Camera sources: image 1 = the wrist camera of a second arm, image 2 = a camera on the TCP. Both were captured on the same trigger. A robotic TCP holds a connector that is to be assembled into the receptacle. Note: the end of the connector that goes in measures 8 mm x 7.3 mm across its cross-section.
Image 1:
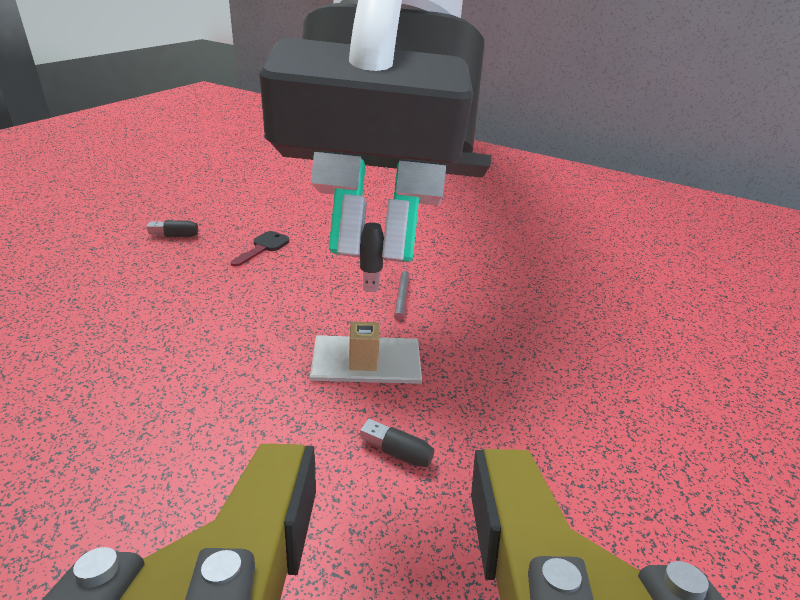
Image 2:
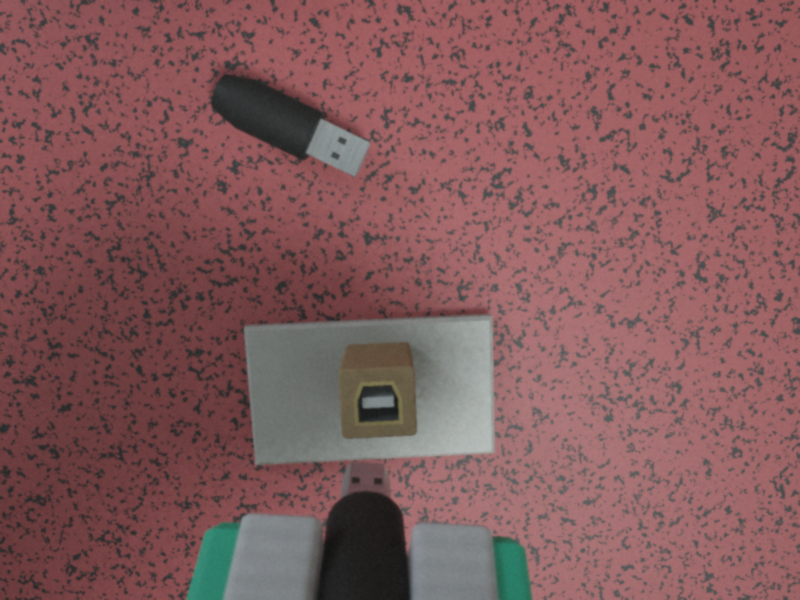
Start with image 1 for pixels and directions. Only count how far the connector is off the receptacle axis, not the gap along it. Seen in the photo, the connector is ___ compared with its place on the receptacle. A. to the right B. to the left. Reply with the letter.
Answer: A
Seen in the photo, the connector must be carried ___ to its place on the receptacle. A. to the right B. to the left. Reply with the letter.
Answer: B
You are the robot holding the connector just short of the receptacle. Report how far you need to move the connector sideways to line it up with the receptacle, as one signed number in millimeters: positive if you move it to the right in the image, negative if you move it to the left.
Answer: -2.1 mm
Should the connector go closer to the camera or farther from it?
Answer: Closer
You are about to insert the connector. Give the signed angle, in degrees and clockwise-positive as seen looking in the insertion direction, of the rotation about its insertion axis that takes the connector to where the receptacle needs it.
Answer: -6°
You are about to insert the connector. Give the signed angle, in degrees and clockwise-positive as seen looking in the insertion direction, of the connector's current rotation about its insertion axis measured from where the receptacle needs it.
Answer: +6°
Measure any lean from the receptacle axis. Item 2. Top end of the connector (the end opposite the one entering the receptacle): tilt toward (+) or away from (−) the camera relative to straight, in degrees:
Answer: -5°
